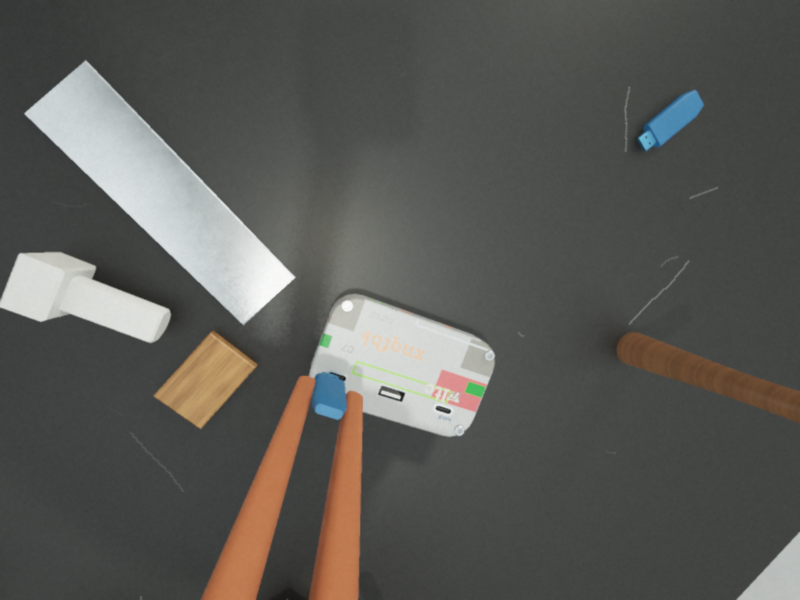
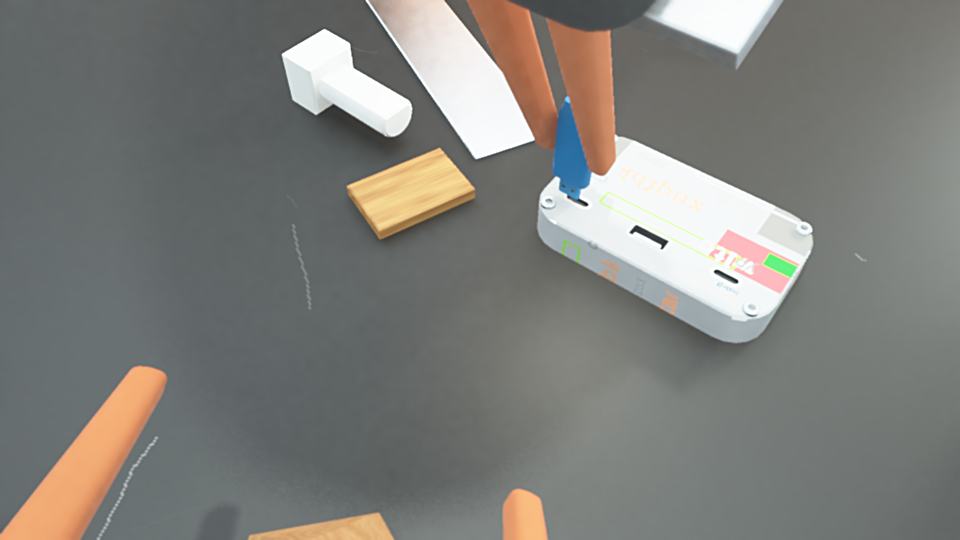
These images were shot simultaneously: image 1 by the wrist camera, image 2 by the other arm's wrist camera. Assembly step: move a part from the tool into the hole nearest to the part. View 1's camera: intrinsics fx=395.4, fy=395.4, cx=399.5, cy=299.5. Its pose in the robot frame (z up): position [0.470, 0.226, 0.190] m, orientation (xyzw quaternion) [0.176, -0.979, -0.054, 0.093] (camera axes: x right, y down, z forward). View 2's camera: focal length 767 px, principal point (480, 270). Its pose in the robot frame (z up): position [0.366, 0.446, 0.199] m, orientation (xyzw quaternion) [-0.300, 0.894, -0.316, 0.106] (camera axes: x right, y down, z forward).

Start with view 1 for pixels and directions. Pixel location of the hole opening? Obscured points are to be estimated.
(337, 376)
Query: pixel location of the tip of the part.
(329, 376)
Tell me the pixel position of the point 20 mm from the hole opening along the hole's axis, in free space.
(337, 392)
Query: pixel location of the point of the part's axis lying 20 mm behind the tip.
(329, 392)
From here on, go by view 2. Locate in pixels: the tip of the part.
(569, 193)
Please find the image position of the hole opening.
(577, 200)
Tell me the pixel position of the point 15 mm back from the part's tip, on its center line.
(573, 160)
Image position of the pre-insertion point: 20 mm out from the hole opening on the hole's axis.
(584, 156)
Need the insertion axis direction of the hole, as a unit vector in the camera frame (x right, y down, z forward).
[0.00, 0.63, 0.78]
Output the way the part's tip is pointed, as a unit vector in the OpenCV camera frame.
[0.00, 0.62, 0.78]
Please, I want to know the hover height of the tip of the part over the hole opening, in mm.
1.6
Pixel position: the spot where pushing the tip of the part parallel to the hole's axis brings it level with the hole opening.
(568, 196)
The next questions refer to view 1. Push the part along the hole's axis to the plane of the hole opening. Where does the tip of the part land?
(329, 375)
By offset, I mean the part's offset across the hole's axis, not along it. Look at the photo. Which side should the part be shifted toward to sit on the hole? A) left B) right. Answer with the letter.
B
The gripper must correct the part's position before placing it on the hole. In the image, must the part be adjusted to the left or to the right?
To the right
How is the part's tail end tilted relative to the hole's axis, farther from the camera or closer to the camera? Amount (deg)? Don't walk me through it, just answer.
0°
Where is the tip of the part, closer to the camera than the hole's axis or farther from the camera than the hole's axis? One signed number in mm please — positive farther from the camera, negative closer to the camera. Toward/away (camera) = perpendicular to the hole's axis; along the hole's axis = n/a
-0.9
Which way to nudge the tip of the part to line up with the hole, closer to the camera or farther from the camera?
farther
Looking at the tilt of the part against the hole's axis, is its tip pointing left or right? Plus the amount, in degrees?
0°
